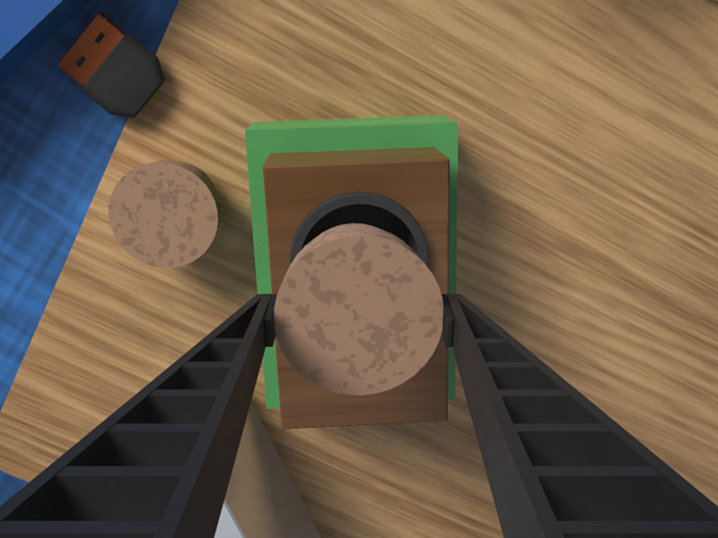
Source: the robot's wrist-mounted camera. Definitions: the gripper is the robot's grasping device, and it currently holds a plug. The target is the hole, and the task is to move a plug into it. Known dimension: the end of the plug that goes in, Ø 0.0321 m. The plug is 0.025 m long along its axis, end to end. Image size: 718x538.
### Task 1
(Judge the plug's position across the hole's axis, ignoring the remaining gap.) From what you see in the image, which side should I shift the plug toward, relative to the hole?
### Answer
The right
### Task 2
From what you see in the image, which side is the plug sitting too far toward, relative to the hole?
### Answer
The left
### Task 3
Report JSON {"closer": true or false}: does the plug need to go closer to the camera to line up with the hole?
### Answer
{"closer": false}
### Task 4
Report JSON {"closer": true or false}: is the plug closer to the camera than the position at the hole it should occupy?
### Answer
{"closer": true}
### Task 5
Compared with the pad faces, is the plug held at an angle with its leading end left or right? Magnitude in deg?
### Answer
left, 3°
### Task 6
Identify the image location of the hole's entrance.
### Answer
x=359, y=262
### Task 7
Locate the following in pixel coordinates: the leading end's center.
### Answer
x=354, y=280
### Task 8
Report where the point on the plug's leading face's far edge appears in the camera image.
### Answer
x=362, y=334
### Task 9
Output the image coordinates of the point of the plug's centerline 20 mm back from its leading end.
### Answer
x=358, y=310
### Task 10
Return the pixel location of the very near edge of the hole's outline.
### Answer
x=351, y=204
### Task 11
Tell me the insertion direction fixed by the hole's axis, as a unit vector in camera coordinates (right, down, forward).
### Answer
[-0.05, -0.29, 0.96]
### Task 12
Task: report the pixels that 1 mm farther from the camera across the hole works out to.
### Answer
3.5
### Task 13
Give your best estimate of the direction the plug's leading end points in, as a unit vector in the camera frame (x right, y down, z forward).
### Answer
[-0.05, -0.29, 0.96]
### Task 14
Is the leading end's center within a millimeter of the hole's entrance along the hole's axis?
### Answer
no
